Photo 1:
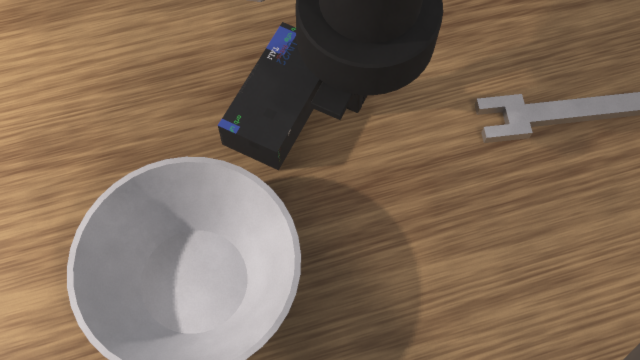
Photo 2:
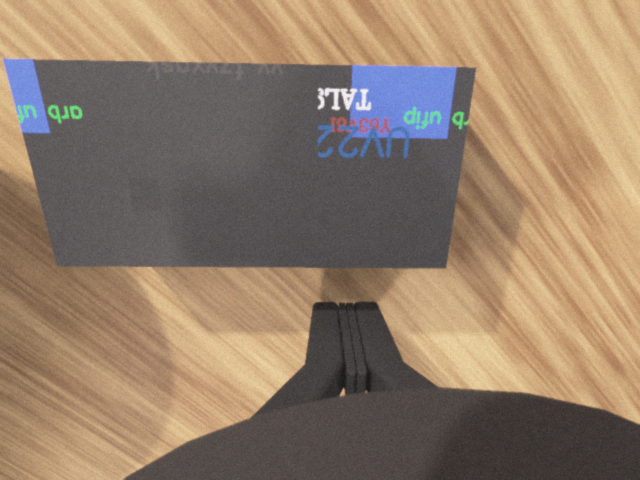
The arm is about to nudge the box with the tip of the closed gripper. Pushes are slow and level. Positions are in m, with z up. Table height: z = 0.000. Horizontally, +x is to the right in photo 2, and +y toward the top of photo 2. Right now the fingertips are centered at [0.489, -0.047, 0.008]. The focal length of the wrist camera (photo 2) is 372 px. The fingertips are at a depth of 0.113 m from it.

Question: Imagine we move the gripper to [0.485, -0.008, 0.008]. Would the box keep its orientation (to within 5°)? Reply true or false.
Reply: false

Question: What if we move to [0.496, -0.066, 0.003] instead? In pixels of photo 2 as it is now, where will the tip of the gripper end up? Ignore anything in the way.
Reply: [364, 355]
